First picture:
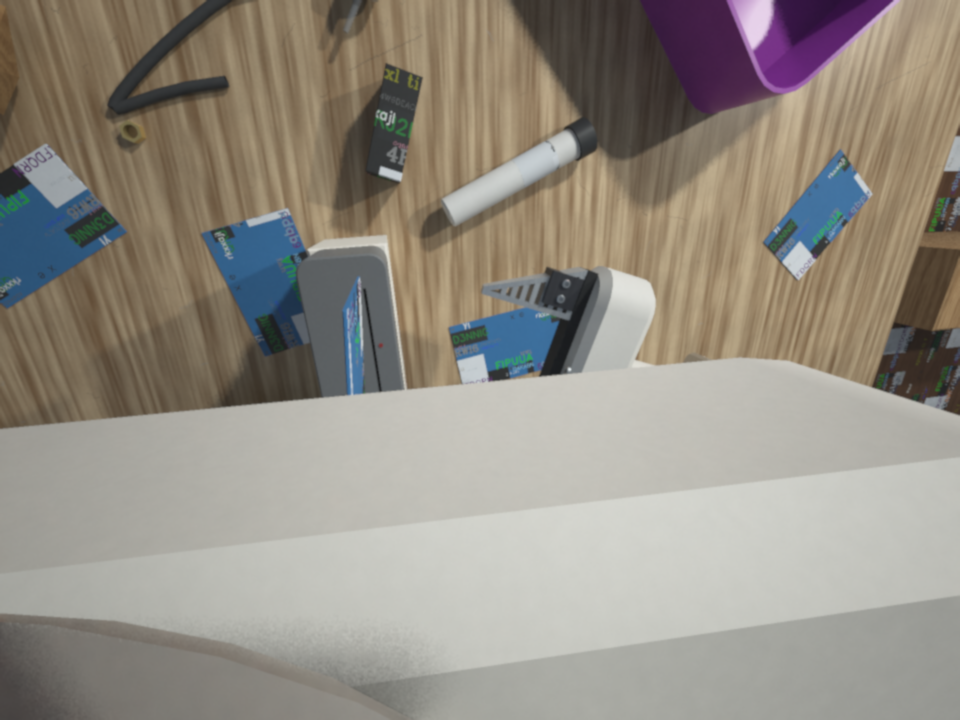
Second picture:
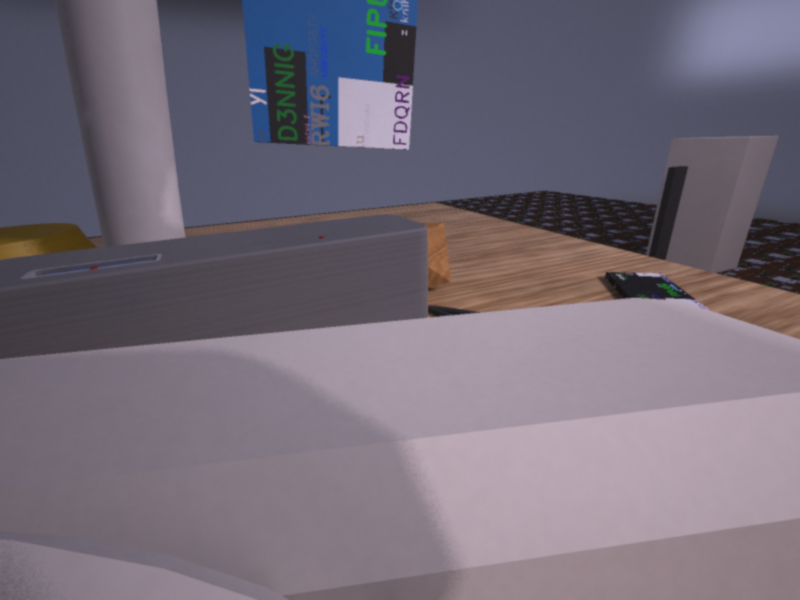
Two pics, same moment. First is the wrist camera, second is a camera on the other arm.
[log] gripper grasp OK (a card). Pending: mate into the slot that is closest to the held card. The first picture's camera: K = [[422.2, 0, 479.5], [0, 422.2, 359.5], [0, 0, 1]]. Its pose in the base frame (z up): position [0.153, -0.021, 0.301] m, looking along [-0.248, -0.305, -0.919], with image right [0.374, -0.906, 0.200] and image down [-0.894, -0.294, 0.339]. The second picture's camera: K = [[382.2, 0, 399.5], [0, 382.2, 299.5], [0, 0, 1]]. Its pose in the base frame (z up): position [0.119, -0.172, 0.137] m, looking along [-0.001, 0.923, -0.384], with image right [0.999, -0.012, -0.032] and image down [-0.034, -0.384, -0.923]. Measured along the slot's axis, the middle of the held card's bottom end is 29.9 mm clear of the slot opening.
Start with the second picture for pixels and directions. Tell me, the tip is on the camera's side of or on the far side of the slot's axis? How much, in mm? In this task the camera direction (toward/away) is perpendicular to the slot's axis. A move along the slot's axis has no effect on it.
far side, 5 mm
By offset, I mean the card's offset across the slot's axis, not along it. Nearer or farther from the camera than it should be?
farther
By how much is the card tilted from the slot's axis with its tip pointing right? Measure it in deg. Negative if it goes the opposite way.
-4.9
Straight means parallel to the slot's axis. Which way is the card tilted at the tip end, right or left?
Left
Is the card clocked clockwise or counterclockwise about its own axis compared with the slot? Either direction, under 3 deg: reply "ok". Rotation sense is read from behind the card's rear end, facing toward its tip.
clockwise
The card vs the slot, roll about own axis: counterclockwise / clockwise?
clockwise
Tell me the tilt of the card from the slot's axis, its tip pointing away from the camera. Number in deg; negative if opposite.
1.2
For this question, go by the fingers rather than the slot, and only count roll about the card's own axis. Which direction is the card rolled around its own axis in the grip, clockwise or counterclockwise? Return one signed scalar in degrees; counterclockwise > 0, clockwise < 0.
-5.7
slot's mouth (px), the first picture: [373, 346]
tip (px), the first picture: [361, 345]
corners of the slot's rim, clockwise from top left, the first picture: [362, 290], [366, 290], [382, 396], [379, 396]
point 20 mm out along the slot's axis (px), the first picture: [371, 360]
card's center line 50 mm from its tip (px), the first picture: [357, 385]
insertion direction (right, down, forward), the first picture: [-0.20, -0.34, 0.92]
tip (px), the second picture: [336, 146]
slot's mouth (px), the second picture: [319, 235]
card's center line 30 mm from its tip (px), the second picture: [335, 44]
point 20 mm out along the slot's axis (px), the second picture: [312, 178]
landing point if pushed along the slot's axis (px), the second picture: [344, 231]
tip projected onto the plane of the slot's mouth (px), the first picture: [365, 325]
